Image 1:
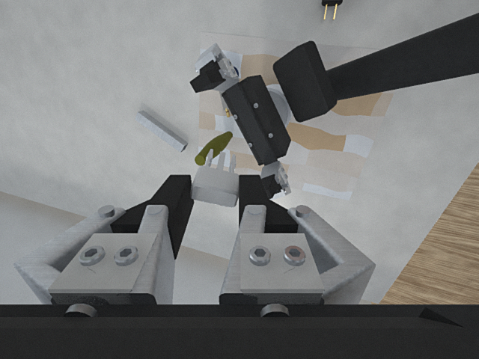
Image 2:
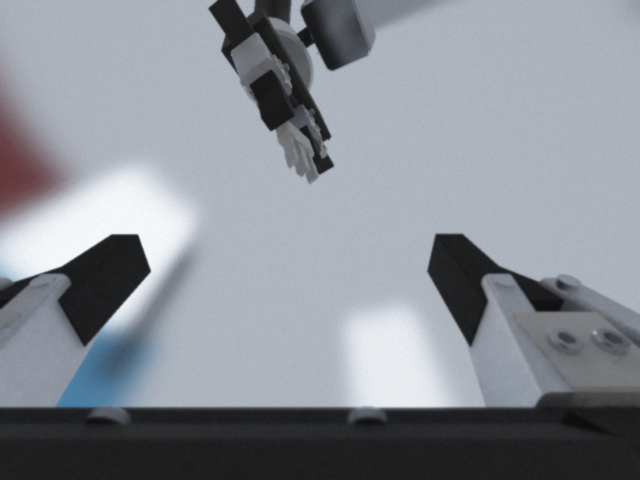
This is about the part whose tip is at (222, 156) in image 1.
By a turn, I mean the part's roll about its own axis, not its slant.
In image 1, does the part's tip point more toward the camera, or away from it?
Away

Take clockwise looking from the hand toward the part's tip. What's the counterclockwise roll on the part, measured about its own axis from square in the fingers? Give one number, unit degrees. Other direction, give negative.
-14

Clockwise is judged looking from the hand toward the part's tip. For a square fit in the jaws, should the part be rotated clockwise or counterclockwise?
Counterclockwise

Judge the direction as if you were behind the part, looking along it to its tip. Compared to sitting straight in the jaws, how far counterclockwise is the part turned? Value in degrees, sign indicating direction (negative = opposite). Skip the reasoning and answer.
-14
